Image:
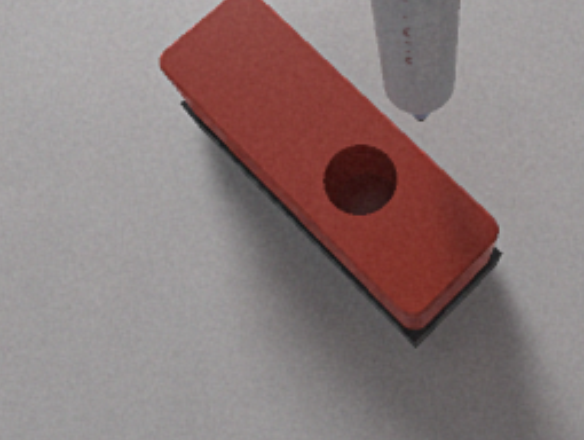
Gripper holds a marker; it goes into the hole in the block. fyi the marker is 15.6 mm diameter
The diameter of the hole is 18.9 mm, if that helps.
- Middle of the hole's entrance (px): (360, 179)
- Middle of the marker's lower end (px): (421, 118)
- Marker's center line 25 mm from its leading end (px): (419, 76)
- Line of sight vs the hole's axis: 17.4 degrees
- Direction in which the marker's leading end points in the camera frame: [0.02, 0.29, 0.96]
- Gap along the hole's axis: 9.8 mm
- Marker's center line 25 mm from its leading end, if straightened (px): (420, 76)
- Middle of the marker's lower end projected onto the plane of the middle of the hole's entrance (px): (421, 132)

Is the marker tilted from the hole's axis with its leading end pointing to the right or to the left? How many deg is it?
Right, 0.5 degrees

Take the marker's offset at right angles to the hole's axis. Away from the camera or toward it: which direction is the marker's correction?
Toward the camera.

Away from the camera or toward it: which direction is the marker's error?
Away from the camera.
